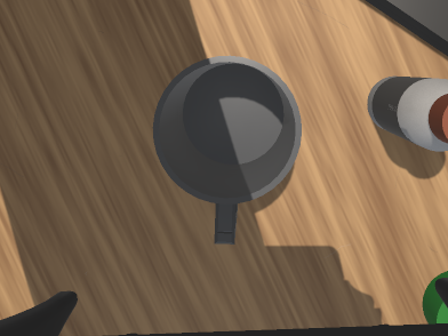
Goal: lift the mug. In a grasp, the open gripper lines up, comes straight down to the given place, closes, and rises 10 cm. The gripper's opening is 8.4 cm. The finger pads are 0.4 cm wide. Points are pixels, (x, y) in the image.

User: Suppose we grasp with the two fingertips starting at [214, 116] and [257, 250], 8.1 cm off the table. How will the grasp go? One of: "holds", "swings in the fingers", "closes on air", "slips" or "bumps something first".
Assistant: holds
